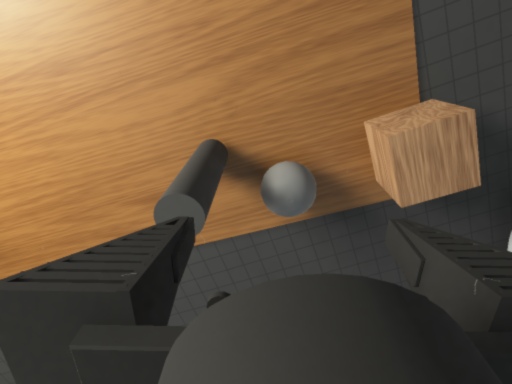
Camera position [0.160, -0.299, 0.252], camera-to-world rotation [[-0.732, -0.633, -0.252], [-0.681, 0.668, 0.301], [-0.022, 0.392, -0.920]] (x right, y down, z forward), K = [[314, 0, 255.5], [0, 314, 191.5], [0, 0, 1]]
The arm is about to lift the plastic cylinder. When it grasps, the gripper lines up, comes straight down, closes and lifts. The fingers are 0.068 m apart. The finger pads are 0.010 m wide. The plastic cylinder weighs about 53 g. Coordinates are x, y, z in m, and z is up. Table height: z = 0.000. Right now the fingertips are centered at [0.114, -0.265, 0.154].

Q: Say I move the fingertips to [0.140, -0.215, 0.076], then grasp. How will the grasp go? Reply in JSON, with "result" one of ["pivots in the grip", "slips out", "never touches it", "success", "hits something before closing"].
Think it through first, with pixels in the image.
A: Open fingertips: [136, 190] and [248, 192]
Their height above the table: 0.076 m
Way in: clear.
The fingers overlap it by 0.036 m from their tips.
Width at the pads: 0.025 m
Once gripped, the pads press on it head-on.
Weight: about 53 g
Center of mass: [200, 178], 0.001 m horizontally from the middle of where it's gripped
The pads can hold that.
Answer: {"result": "success"}

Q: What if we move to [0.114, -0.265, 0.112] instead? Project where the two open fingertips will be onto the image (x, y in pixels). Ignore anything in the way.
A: [212, 185] and [354, 186]

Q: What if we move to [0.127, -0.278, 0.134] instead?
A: [199, 162] and [373, 164]

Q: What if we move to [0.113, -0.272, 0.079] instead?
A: [230, 155] and [350, 156]
